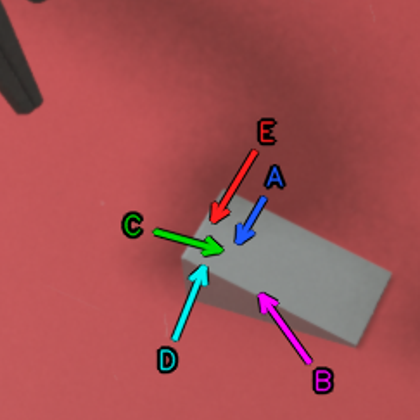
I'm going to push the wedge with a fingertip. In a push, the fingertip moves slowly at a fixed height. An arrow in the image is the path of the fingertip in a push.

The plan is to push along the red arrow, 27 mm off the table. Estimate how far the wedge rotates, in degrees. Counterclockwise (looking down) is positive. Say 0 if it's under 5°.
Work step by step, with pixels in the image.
The push goes from (254, 152) to (213, 219).
In the image, it goes mostly down.
The center of mass is at (264, 266). Projected to the push's height, it's at (263, 250).
The push's line passes left of the center of mass.
Pushing down, left of the center of mass, turns it counterclockwise.
Answer: 18
